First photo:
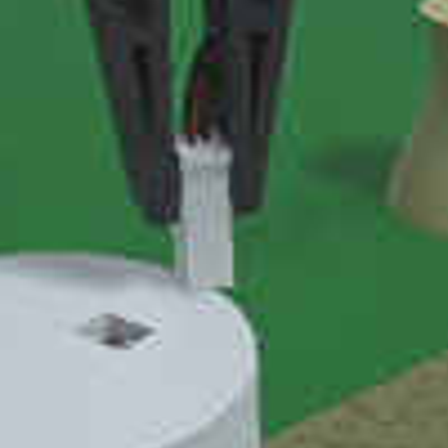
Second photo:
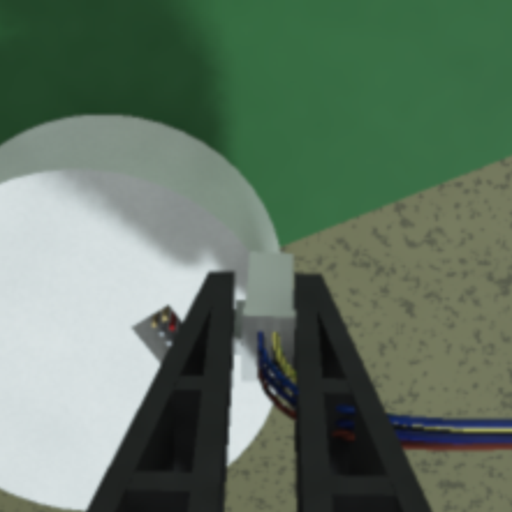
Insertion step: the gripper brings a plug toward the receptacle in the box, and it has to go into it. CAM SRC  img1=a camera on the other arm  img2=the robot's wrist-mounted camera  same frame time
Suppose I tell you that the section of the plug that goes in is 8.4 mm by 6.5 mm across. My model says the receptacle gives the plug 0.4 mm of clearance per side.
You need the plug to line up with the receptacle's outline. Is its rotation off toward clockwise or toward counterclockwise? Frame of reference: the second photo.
It's off toward clockwise.
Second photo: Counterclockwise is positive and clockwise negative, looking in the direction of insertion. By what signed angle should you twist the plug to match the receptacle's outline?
+36°
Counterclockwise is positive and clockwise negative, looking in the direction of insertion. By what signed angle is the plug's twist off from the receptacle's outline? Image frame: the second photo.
-36°
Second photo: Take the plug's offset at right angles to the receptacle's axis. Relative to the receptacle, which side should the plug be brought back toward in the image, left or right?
Left
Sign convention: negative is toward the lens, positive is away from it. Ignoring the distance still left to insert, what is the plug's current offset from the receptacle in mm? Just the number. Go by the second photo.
-12
